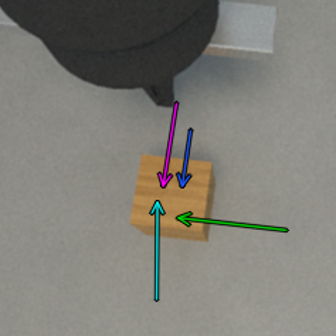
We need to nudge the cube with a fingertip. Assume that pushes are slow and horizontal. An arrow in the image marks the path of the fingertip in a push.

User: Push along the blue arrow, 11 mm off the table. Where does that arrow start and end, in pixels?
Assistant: From [190, 130] to [182, 186]

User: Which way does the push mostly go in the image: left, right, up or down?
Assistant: down

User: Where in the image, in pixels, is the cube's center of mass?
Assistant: [176, 201]

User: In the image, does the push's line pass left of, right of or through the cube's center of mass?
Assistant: Through it

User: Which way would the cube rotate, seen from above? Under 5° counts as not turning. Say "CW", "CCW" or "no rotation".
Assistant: no rotation
